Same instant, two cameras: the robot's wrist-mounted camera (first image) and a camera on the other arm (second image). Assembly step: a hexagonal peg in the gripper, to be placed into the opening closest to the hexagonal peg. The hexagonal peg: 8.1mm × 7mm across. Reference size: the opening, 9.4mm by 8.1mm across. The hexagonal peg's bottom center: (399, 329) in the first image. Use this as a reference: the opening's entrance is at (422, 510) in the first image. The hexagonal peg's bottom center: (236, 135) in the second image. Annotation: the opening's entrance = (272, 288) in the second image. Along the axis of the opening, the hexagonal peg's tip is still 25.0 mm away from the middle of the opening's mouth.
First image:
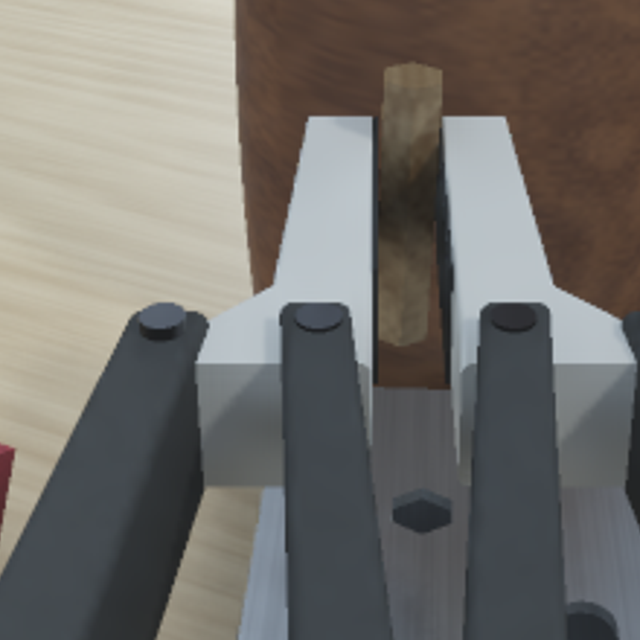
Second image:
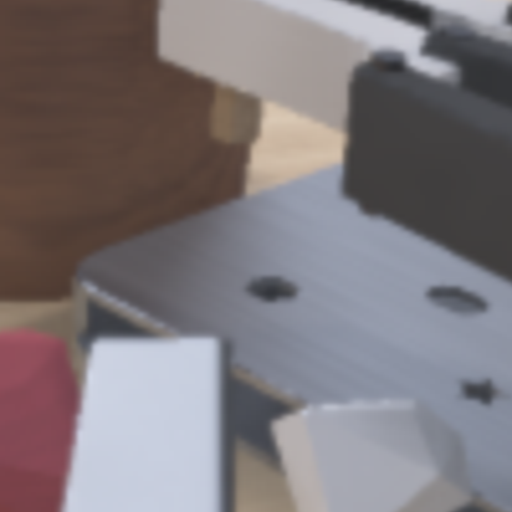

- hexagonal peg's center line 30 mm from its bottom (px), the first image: (410, 127)
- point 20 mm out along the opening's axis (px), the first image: (425, 391)
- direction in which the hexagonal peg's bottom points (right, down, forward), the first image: [-0.04, 0.90, 0.43]
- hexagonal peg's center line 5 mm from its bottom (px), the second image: (238, 105)
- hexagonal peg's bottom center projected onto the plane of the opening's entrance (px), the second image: (227, 280)
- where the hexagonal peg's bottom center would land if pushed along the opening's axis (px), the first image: (397, 477)
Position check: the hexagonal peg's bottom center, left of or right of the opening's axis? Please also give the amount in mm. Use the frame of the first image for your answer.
left, 4 mm
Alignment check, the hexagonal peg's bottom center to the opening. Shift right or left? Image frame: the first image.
right
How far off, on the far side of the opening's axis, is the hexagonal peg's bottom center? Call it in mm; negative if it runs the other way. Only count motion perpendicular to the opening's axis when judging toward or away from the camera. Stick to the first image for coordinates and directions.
7
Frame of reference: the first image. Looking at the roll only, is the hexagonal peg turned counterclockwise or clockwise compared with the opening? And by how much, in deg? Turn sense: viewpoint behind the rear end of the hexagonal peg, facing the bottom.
counterclockwise, 2°
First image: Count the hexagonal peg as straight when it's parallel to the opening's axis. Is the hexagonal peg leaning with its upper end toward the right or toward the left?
Its upper end is leaning toward the right.
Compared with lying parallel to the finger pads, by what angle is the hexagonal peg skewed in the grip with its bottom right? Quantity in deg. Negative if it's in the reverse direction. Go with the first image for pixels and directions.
-2
